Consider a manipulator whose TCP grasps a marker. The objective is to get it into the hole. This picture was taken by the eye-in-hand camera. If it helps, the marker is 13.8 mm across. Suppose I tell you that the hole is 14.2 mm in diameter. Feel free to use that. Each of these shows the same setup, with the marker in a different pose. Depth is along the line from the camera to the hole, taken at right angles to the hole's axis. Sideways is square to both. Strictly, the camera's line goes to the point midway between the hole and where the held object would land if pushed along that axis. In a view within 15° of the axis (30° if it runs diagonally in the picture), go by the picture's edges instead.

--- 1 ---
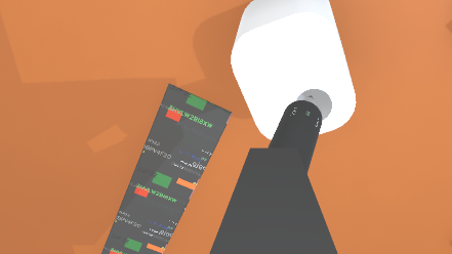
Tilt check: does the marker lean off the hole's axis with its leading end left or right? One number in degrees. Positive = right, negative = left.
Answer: 10
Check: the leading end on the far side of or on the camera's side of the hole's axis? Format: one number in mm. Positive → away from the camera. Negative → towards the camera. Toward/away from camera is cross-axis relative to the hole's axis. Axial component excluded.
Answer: -4.2
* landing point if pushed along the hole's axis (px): [310, 96]

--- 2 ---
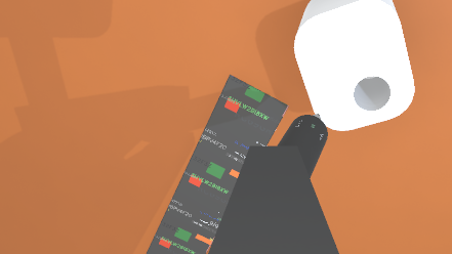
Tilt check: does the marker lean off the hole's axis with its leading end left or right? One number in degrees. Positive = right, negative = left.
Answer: 7
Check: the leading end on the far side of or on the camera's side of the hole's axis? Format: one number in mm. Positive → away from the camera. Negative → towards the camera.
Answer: 4.7
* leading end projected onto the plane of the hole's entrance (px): [319, 105]

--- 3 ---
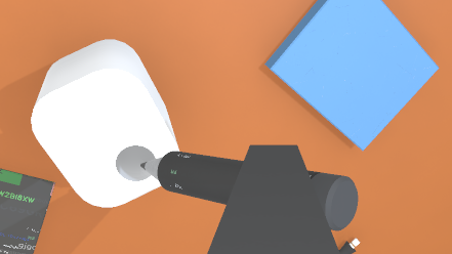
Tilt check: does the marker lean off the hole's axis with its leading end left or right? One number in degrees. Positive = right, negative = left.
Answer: -32
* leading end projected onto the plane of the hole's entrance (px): [141, 163]

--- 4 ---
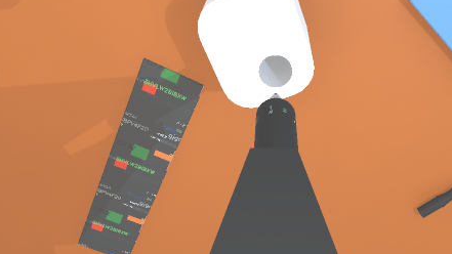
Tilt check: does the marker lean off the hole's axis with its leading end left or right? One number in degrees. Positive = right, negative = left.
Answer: 0
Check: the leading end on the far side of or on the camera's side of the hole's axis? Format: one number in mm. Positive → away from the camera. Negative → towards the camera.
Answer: 0.0
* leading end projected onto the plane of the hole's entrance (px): [275, 71]

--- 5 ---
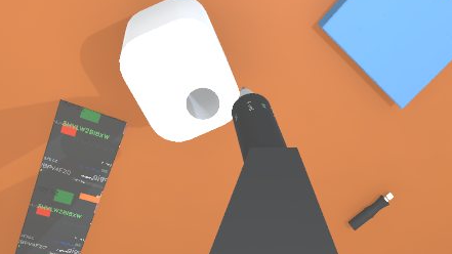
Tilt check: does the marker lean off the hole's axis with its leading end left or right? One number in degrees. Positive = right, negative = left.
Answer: 1
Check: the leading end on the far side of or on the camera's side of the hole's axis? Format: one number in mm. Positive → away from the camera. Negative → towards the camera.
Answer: -9.9
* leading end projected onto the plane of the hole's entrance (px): [236, 70]

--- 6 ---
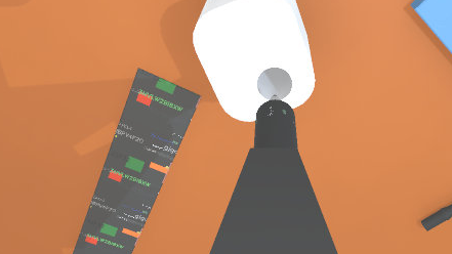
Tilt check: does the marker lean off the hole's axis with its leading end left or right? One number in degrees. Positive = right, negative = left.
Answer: 0
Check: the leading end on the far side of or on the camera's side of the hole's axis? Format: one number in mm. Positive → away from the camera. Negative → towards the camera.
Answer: 0.0
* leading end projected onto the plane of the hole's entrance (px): [274, 84]

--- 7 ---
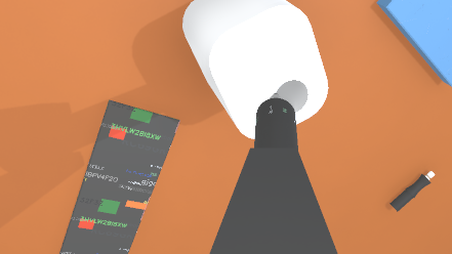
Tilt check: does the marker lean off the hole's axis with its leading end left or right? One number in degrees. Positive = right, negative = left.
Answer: 15
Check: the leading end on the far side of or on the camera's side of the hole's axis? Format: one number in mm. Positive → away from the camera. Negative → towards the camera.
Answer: -6.6
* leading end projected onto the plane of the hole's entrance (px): [274, 93]

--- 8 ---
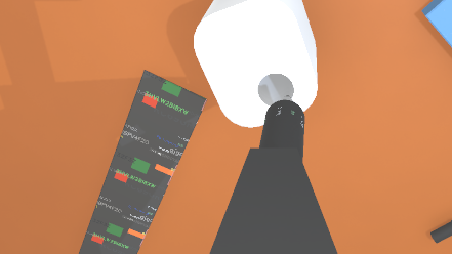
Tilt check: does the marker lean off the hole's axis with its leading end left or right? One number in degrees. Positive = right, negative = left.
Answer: 1
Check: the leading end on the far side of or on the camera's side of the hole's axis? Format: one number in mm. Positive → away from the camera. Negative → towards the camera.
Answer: -0.6
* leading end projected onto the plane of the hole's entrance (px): [288, 90]
